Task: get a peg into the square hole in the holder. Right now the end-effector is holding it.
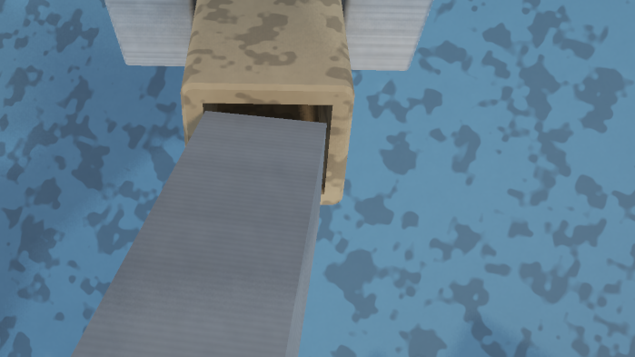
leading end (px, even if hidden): (264, 165)
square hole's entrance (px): (267, 151)
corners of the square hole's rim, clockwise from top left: (202, 102), (332, 105), (324, 194), (208, 193)
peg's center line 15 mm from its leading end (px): (230, 273)
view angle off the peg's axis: 33 degrees
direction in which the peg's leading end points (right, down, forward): [0.11, -0.43, 0.90]
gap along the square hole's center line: 2 mm
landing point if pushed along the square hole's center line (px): (265, 151)
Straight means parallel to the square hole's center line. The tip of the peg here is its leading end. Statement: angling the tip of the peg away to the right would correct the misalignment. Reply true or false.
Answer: false
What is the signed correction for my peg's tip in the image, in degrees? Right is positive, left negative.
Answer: -9°
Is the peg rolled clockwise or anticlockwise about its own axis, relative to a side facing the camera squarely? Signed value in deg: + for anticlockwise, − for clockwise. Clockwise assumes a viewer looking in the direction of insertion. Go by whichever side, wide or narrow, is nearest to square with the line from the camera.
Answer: 13
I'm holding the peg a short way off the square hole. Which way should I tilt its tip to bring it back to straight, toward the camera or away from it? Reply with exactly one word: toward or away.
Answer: toward
